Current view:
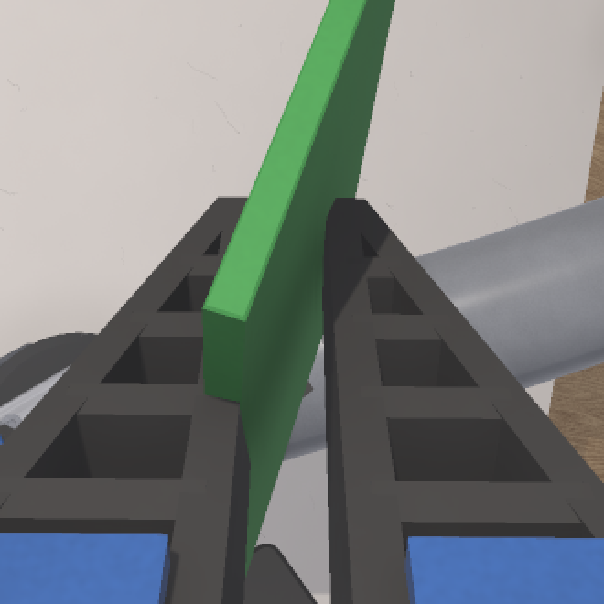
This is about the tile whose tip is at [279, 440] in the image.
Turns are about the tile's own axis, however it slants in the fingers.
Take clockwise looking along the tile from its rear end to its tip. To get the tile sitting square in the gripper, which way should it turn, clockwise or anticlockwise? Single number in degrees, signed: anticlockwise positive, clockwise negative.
17
